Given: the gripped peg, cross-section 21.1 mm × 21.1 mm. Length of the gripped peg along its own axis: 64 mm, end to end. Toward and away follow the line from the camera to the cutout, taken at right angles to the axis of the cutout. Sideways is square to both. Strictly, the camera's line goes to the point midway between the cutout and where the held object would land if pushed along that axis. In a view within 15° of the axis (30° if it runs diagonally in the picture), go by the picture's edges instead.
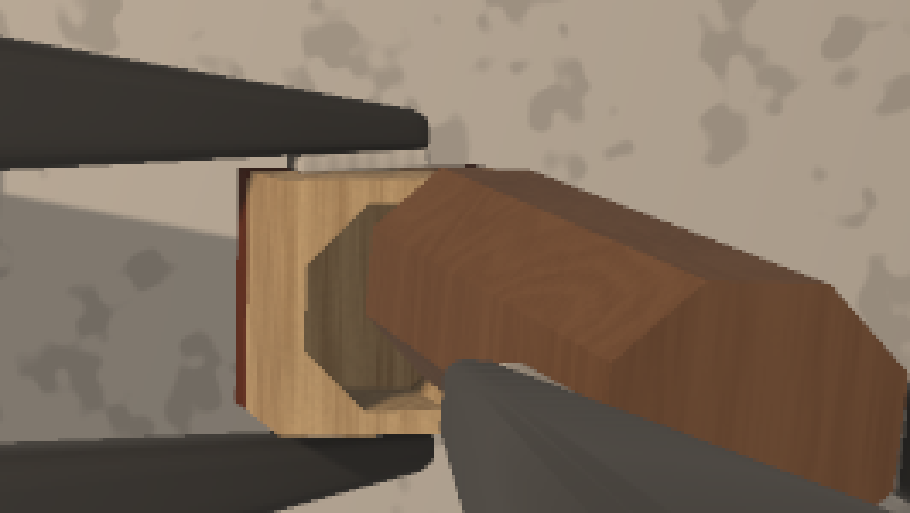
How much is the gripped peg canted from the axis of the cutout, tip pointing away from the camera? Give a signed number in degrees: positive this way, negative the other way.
-1
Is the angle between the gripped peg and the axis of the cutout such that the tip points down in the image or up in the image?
up
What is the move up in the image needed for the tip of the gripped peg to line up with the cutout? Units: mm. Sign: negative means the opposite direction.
-6
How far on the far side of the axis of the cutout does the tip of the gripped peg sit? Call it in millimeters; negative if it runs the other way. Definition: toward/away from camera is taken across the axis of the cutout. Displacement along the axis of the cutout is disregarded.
-3
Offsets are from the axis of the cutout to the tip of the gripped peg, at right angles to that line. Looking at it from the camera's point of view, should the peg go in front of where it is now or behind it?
behind
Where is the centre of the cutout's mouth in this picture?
(410, 307)
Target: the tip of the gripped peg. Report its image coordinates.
(476, 274)
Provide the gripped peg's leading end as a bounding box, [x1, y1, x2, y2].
[366, 167, 586, 380]
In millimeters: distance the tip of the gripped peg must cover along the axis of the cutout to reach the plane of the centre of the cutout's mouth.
24 mm
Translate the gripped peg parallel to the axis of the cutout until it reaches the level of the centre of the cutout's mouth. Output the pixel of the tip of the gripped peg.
(408, 251)
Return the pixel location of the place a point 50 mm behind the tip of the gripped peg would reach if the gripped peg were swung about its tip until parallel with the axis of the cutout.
(679, 344)
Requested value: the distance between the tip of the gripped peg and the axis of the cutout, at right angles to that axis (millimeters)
6 mm
